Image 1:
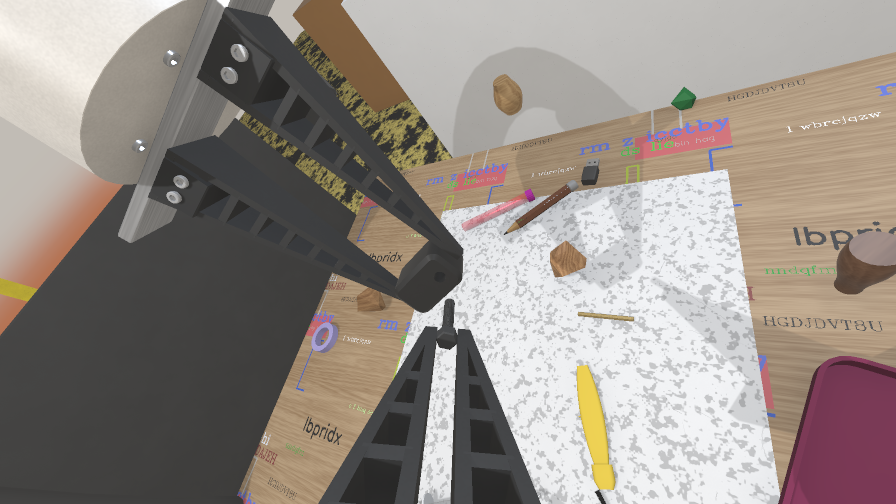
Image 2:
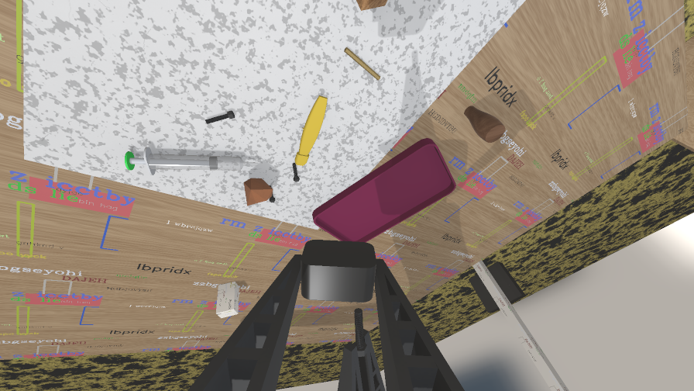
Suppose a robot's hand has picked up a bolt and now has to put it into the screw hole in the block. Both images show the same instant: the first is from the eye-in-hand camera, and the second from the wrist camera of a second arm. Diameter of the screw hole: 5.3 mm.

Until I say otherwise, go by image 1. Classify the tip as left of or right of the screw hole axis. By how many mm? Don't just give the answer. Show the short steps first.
Tip at (449, 302), screw hole at (439, 277)
Gap along the axis ≈ 16.4 mm
Pushed straight in, it lands at (451, 278)
Its miss has a component of 12.1 px right
Scale that way ≈ 2.36 px/mm
Offset = 12.1 / 2.36 = 5.1 mm
Final answer: 5.1 mm right
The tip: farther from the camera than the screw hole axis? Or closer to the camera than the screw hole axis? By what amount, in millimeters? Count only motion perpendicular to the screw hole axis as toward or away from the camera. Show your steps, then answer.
Image 1: tip at (449, 302), screw hole at (439, 277)
Image 2: tip at (358, 310), screw hole at (355, 288)
Let g be the gap along the axis, d the offset away from image 1's camera, and s the offset to the right in image 1
s ≈ 5.1 mm
In image 1 it looks 9.0 mm out along the axis: 0.55 g + 0.83 d - 0.03 s = 9.0
In image 2 it looks 9.8 mm out along the axis: 0.77 g - 0.32 d - 0.55 s = 9.8
Solving: g = 16.4 mm, d = 0.1 mm
Final answer: 0.1 mm farther
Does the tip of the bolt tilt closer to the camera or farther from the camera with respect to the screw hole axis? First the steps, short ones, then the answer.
If it were straight, the bolt would be seen about 37° from end-on
It's seen about 30° from end-on
Its tail end leans 37 - 30 = 7° closer to the camera, so its tip points farther from the camera
Final answer: farther
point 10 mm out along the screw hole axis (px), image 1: (437, 290)
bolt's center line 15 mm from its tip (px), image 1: (447, 324)
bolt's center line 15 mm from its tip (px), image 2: (359, 336)
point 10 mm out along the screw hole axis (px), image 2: (353, 306)
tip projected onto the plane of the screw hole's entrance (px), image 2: (360, 282)
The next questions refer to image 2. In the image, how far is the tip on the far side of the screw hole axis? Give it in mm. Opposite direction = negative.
4.6
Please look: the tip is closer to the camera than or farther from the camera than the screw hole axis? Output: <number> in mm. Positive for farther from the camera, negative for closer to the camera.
4.6
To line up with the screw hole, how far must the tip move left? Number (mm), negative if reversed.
2.3
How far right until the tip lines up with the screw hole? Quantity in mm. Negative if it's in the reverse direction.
-2.3
